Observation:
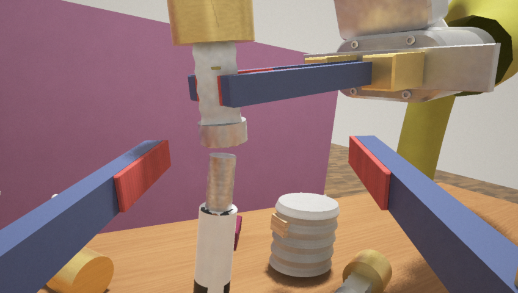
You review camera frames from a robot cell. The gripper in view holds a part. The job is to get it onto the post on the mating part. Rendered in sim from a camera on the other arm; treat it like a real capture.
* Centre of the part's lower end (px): (224, 141)
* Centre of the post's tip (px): (222, 155)
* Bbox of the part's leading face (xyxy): [200, 135, 247, 148]
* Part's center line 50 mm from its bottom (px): (211, 6)
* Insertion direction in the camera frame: [-0.10, 0.98, 0.17]
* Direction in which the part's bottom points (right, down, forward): [0.06, 0.96, 0.28]
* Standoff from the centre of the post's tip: 6.6 mm
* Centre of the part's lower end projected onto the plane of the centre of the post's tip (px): (222, 157)
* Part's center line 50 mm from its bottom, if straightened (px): (234, 10)
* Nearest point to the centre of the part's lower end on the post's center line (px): (224, 139)

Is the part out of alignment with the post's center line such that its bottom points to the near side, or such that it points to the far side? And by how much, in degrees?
Far side, 6°

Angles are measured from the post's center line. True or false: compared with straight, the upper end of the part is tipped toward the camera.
True

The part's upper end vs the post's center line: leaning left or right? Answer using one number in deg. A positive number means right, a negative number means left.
-10

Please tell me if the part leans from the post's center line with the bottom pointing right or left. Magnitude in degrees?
Right, 10°
